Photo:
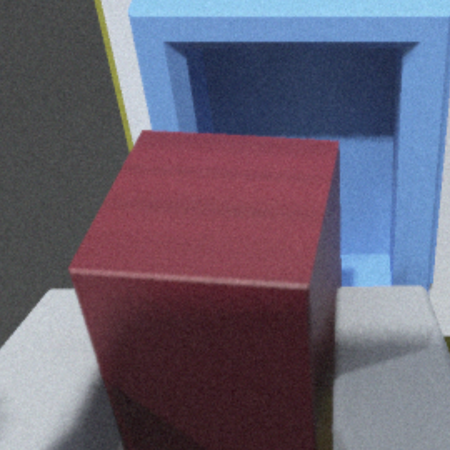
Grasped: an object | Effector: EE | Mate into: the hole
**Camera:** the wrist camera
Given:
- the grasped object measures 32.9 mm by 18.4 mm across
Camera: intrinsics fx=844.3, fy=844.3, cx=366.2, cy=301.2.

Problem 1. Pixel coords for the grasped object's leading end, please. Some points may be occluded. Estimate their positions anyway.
(255, 269)

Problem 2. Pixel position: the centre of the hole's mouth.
(301, 201)

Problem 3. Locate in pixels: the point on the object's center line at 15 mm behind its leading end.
(225, 374)

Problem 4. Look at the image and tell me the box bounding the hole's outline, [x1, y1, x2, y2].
[182, 56, 404, 312]

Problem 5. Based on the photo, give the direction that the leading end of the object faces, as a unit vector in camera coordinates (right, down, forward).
[0.09, -0.68, 0.73]

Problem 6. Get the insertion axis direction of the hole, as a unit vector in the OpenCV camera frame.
[-0.02, -0.71, 0.70]

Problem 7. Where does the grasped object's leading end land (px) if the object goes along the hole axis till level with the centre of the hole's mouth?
(262, 202)

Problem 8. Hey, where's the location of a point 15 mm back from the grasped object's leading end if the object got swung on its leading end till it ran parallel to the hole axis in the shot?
(243, 379)

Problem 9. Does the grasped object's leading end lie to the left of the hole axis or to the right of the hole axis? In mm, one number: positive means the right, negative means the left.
-4.5

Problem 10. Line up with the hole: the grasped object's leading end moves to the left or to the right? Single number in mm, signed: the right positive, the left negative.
4.5

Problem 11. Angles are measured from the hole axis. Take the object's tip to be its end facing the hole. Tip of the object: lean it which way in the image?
Left

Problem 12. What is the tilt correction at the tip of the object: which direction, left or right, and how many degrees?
Left, 7°

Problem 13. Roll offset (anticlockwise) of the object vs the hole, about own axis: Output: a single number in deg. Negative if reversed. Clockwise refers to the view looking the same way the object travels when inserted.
0

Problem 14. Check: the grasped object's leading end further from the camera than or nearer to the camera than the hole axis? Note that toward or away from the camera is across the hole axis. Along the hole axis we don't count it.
further

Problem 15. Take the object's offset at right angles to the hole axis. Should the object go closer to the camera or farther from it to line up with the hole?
Closer

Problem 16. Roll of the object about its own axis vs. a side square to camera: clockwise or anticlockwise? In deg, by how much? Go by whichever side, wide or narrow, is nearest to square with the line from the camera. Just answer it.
17° anticlockwise

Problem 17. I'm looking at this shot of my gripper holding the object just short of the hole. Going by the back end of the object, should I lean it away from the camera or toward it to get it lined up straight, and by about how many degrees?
Away from the camera, 2°

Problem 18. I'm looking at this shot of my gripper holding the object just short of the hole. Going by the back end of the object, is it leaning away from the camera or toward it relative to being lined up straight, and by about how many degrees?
Toward the camera, 2°

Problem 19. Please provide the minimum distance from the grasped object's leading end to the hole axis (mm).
4.5
